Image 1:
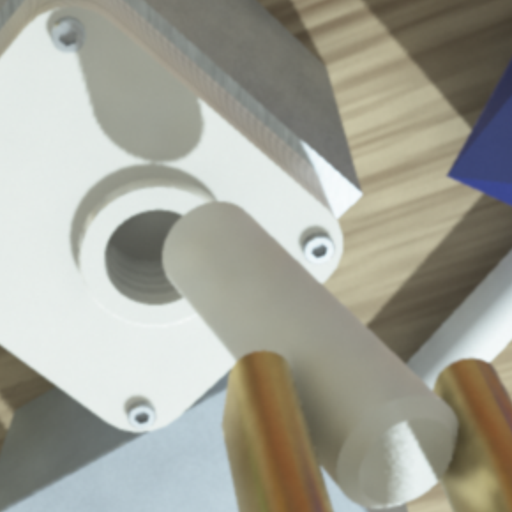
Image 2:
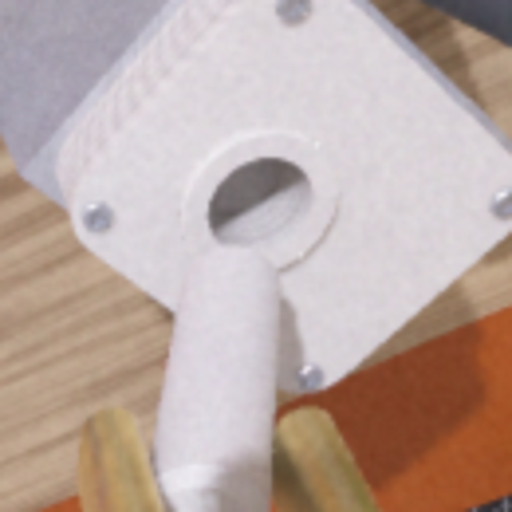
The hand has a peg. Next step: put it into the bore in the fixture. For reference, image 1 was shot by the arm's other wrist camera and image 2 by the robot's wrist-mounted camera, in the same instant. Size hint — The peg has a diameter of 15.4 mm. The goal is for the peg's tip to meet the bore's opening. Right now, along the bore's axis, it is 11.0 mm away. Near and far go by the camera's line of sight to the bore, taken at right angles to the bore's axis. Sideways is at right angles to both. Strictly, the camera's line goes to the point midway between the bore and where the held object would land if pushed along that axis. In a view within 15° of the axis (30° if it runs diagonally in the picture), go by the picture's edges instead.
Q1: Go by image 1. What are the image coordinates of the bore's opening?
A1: (156, 258)
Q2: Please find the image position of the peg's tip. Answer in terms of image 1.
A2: (205, 243)
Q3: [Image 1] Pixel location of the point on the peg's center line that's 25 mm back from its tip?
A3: (274, 318)
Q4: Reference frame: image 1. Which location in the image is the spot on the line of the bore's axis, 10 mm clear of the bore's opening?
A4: (159, 286)
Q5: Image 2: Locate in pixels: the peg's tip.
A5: (231, 284)
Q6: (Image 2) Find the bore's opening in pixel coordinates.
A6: (260, 207)
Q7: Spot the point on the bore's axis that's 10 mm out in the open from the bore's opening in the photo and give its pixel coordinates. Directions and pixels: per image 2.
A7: (277, 234)
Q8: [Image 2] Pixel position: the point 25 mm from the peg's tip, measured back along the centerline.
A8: (221, 367)
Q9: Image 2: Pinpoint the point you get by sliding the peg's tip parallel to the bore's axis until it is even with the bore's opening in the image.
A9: (214, 252)
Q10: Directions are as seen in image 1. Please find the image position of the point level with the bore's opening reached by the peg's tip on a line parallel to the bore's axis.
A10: (200, 214)
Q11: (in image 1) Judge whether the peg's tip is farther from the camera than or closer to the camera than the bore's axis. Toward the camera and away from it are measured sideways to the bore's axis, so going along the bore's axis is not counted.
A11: closer
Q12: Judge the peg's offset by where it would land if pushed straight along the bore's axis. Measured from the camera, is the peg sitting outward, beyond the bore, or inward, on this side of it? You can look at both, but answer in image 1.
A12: Inward
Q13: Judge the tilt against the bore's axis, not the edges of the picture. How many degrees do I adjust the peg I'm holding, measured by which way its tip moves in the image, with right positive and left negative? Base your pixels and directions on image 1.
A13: 17°
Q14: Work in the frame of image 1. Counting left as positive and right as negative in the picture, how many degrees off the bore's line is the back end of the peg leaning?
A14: -17°
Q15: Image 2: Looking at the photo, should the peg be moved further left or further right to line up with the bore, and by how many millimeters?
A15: Further right, 9.7 mm
